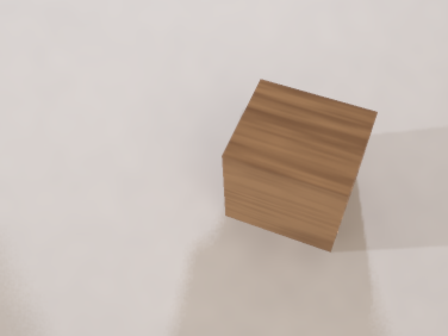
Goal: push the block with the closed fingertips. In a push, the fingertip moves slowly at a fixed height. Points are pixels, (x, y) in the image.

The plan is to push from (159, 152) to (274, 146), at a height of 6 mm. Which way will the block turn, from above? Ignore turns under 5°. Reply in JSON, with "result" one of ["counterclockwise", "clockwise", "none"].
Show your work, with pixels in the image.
In the image, it goes mostly right.
The center of mass is at (296, 167). Projected to the push's height, it's at (293, 187).
The push's line passes above the center of mass.
Pushing right, above the center of mass, turns it clockwise.
Answer: {"result": "clockwise"}
